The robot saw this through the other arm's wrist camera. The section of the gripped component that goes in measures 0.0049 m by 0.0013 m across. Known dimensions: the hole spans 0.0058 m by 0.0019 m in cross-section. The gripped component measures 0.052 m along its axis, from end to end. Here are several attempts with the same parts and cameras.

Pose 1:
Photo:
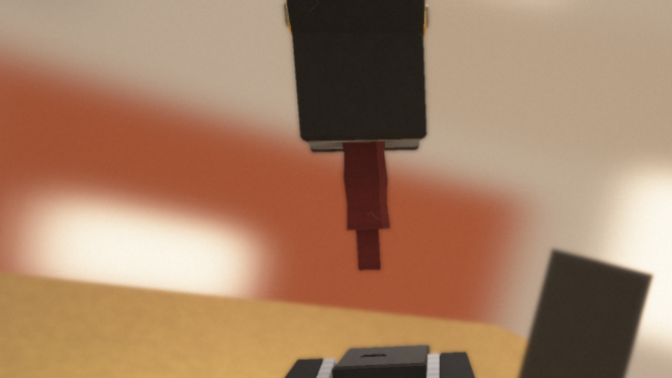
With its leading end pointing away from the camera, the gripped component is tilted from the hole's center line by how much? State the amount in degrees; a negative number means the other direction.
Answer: 0
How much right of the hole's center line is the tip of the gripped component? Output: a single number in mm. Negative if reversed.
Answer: 0.4
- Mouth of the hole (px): (373, 355)
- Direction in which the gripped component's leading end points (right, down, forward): [0.04, 0.99, 0.09]
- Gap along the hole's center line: 17.8 mm

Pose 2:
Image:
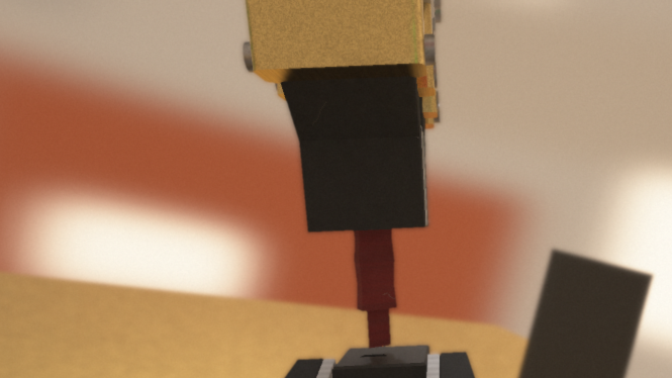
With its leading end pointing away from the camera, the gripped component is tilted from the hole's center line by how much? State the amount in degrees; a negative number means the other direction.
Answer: 0
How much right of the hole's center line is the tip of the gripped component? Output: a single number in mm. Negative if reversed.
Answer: 1.2
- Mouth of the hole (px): (373, 355)
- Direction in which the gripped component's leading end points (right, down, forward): [0.04, 0.99, 0.09]
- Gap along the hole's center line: 1.5 mm

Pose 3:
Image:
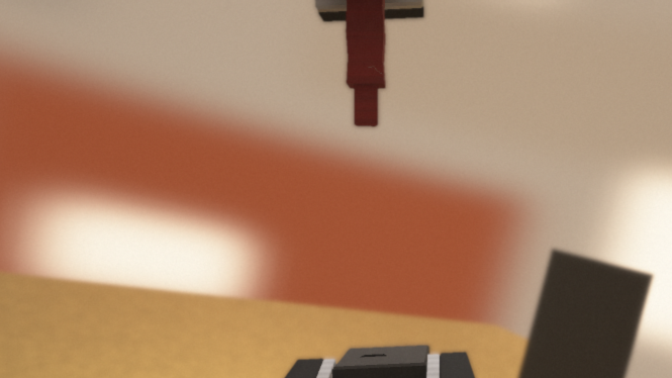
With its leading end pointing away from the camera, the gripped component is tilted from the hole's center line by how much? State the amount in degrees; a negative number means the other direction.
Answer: -1
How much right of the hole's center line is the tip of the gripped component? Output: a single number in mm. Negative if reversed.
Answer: 1.2
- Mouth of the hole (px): (373, 355)
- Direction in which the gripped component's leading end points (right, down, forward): [0.00, 1.00, 0.07]
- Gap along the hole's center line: 46.0 mm

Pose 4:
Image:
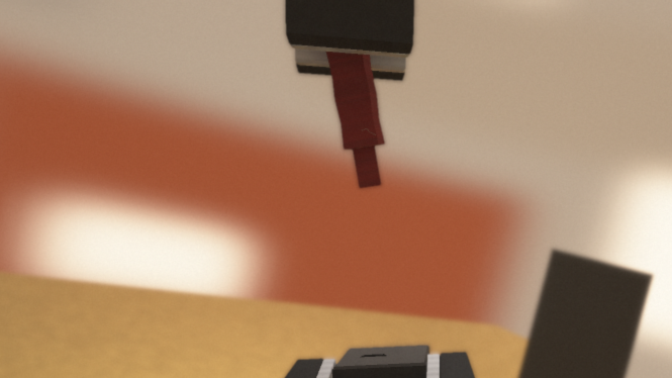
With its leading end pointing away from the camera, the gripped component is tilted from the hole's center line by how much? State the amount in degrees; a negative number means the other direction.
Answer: 4
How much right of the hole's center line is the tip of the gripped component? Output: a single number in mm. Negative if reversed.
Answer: 1.4
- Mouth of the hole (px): (373, 355)
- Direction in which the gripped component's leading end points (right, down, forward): [0.15, 0.97, 0.17]
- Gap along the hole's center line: 34.0 mm

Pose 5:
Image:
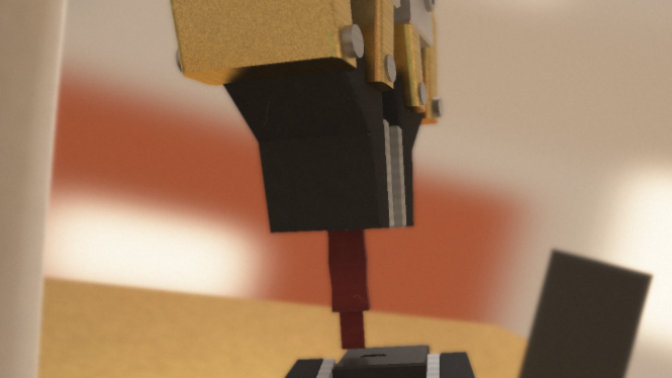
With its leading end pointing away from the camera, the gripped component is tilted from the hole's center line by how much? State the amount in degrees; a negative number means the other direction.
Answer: 0
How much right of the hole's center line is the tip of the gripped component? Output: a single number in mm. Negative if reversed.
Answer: -3.9
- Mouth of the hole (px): (373, 355)
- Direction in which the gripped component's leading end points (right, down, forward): [0.05, 0.99, 0.10]
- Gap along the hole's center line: 1.7 mm
